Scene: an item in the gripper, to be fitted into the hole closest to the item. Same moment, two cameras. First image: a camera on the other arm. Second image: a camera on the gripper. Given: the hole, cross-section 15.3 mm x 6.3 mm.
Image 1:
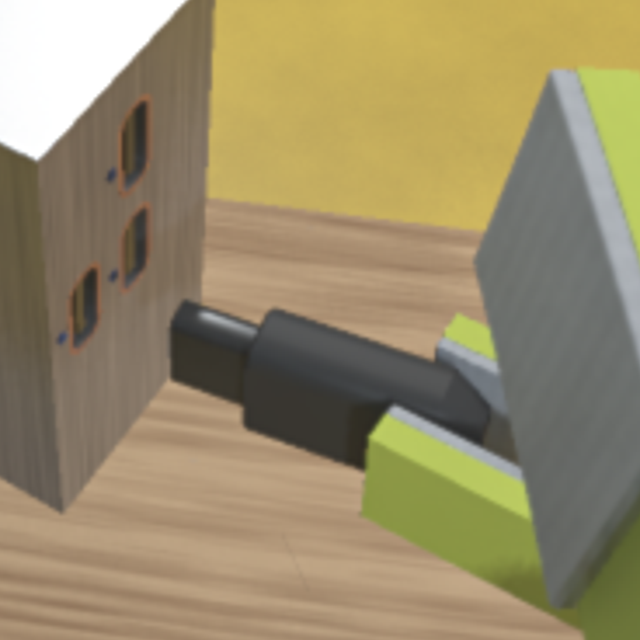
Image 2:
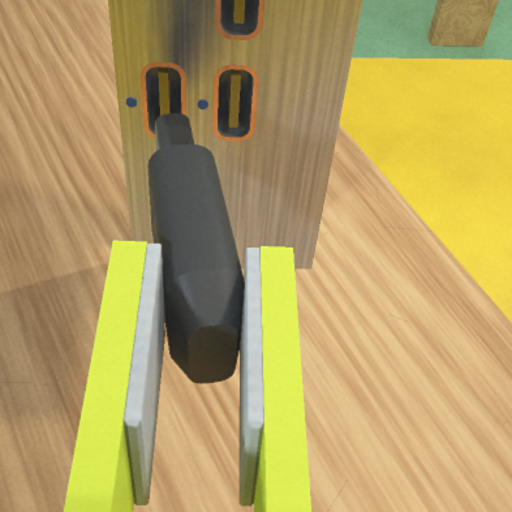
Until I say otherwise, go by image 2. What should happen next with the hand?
Swing the item's back end 7.7° left and 2.2° away from the camera, pivoting on its tip. Move the item 1.9 mm left and 1.0 mm away from the camera. Then guide it straight in.
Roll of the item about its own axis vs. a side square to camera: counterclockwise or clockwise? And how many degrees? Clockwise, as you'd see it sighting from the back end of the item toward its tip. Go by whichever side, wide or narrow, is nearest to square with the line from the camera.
clockwise, 7.1°
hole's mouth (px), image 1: x=84, y=309
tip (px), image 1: x=177, y=340
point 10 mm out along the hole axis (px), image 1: x=144, y=340
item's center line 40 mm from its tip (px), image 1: x=449, y=435
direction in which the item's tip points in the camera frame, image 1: [-0.89, -0.29, 0.34]
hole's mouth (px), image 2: x=164, y=102
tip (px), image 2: x=173, y=148
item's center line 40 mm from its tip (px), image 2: x=207, y=330
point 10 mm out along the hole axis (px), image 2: x=162, y=137
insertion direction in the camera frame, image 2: [-0.07, -0.77, 0.63]
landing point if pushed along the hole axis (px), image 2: x=174, y=98
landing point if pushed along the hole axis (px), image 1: x=92, y=296
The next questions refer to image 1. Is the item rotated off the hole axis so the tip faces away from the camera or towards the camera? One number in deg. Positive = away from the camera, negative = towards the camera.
-2.6
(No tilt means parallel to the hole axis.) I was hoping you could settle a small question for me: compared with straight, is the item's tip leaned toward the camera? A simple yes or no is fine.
Yes
